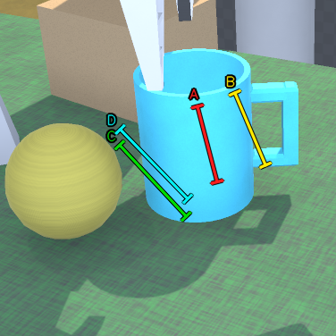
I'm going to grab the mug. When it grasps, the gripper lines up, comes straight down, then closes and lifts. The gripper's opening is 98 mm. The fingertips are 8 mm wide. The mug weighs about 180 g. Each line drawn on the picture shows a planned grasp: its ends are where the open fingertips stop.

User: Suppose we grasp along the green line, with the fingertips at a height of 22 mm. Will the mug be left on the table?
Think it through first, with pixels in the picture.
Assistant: Open fingertips: (119, 145) and (186, 216)
Way in: clear.
The fingers overlap it by 62 mm from their tips.
They meet a corner or a slope.
That's too steep for friction to hold.
Answer: Yes.
